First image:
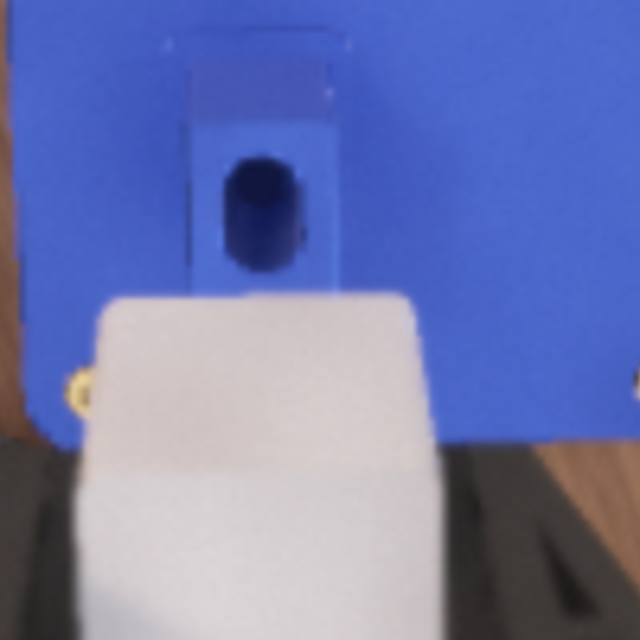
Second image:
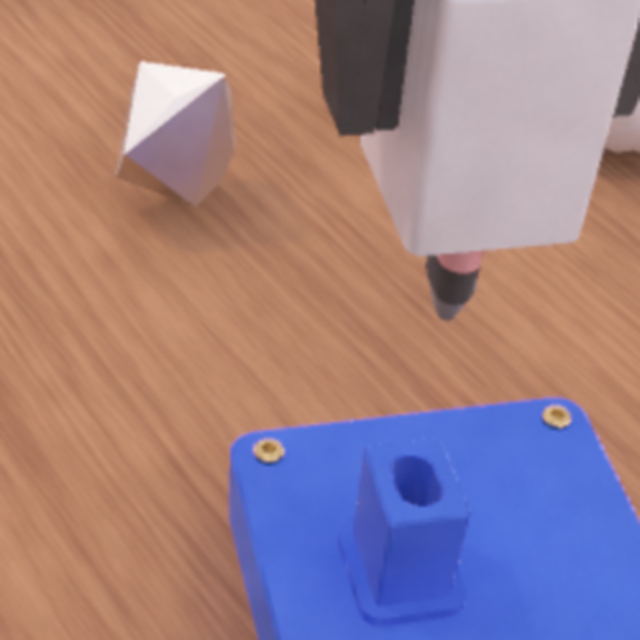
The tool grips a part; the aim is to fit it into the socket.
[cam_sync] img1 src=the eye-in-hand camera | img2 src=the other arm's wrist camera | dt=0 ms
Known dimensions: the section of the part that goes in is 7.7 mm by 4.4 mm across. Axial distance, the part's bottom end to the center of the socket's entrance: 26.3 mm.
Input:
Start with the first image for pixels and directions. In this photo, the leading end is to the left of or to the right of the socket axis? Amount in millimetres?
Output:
left, 0.4 mm
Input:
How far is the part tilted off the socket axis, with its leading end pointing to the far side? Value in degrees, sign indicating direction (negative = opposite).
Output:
-0.2
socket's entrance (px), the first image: (261, 216)
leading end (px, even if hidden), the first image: (257, 356)
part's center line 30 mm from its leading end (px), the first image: (260, 574)
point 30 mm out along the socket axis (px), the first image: (265, 378)
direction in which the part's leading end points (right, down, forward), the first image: [0.08, -0.33, 0.94]
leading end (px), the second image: (444, 311)
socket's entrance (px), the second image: (416, 478)
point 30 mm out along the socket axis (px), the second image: (453, 282)
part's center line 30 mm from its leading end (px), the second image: (493, 40)
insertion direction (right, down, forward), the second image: [-0.06, 0.60, 0.80]
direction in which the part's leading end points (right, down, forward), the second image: [-0.06, 0.60, 0.80]
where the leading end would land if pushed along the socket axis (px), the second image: (413, 479)
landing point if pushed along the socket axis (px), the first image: (255, 216)
